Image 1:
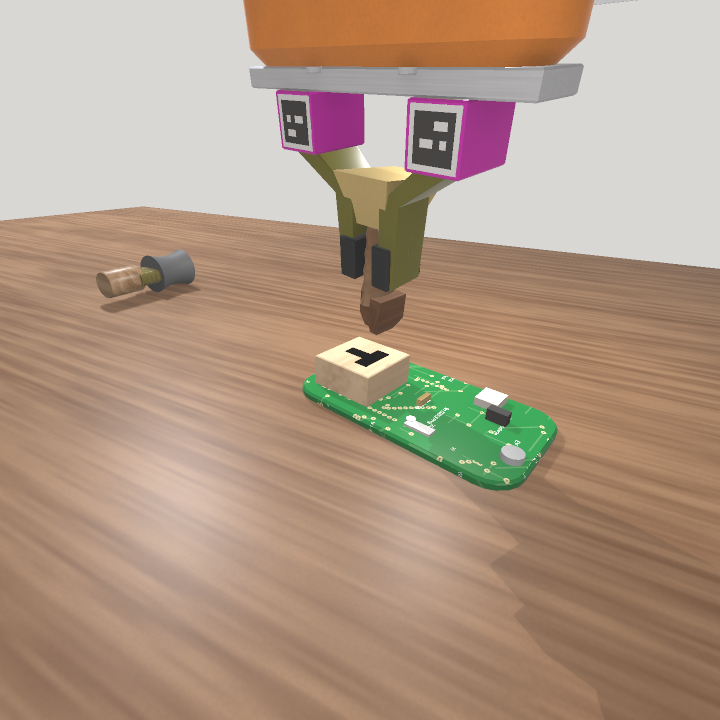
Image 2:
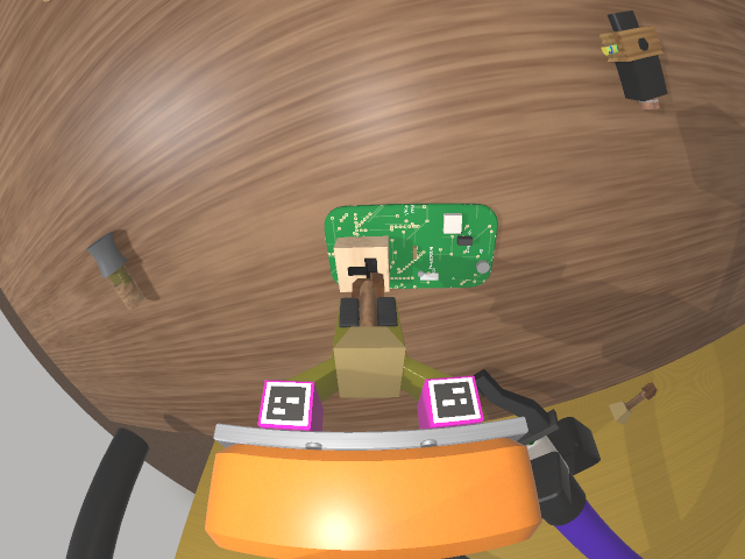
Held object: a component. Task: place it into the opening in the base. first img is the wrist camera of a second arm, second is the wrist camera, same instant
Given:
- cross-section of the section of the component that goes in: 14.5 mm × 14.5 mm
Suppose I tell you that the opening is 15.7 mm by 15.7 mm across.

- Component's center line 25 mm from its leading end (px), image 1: (381, 265)
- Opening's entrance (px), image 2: (362, 271)

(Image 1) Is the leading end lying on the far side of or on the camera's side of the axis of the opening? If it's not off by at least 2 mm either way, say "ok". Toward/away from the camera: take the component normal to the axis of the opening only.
ok
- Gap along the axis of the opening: 12.4 mm
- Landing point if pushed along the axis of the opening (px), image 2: (369, 267)
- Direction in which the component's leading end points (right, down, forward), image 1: [-0.06, 0.85, 0.53]

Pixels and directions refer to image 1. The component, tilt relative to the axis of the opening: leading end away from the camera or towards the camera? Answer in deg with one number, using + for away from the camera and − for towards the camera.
5

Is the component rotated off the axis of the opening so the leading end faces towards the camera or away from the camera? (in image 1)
Away
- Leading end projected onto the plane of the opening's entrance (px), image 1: (374, 355)
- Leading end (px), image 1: (375, 327)

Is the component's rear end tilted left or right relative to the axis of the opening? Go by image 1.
Right

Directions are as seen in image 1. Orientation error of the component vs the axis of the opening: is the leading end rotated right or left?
Left
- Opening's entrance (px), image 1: (363, 354)
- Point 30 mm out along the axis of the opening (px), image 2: (356, 307)
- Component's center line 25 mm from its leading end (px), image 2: (368, 315)
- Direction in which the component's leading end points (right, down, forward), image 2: [-0.02, -0.60, 0.80]

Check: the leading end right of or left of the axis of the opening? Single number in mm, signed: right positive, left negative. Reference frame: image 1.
4.5

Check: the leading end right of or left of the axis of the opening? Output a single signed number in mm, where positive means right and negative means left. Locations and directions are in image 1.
4.5
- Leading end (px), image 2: (367, 280)
